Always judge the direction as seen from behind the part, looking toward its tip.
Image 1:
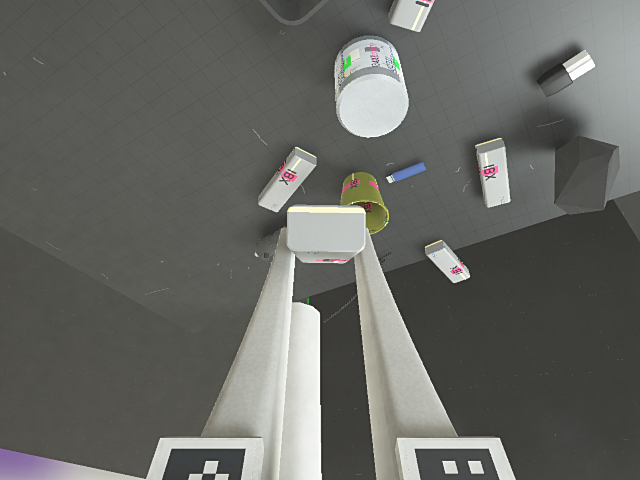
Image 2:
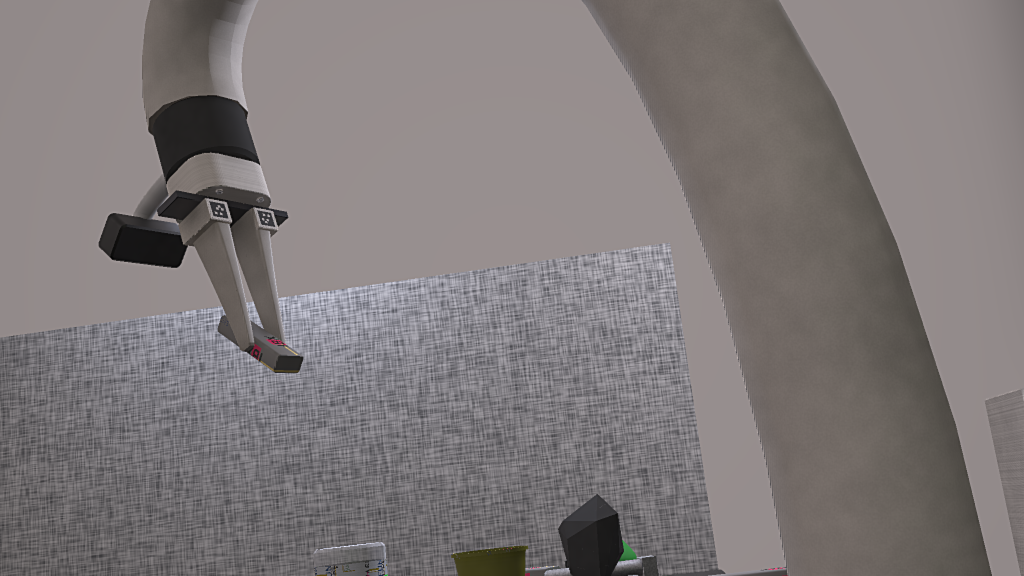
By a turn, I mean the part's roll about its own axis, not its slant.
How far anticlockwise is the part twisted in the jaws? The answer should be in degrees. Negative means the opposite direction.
-1
